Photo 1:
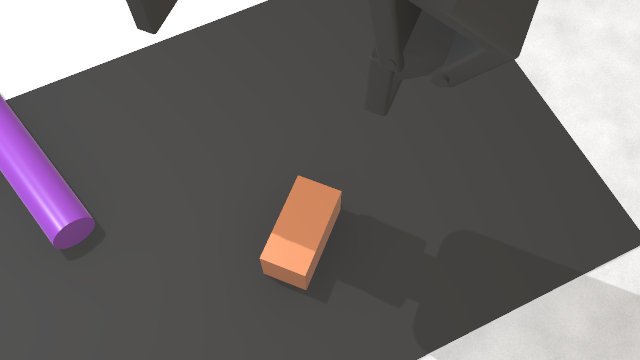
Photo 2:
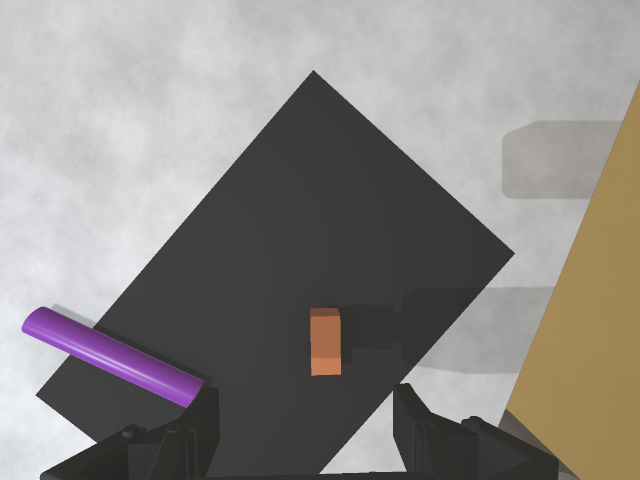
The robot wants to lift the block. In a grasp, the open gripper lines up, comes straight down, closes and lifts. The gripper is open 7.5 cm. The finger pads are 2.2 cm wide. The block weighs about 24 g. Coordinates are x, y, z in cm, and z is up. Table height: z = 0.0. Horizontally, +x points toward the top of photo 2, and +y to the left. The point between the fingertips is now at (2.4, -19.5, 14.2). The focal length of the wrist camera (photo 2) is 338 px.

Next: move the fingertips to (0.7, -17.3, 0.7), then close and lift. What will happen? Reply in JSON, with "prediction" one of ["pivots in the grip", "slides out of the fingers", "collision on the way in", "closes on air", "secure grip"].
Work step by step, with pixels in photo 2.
Open fingertips: (236, 341) and (327, 339)
Their height above the table: 0.7 cm
Way in: a finger hits the block at (329, 362).
Answer: {"prediction": "collision on the way in"}
